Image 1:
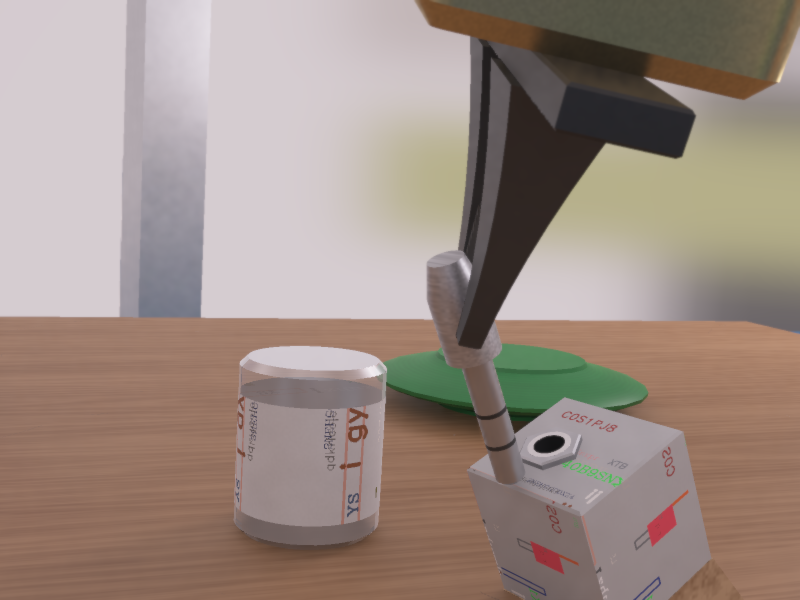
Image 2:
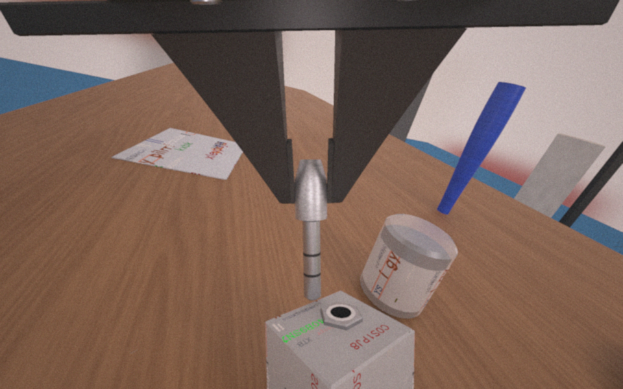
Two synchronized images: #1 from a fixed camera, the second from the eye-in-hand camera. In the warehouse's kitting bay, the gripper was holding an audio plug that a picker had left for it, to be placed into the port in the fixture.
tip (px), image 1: (511, 478)
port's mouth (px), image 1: (549, 444)
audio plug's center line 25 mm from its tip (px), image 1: (480, 375)
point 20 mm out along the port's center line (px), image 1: (526, 364)
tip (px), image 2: (312, 297)
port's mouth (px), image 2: (340, 312)
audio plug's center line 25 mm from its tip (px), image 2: (311, 231)
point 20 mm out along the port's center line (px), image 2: (340, 253)
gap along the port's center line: 0.0 cm
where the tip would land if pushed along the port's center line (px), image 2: (312, 297)
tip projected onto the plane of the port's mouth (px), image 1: (511, 479)

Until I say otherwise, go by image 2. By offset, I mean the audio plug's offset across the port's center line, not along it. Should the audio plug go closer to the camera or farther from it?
Closer
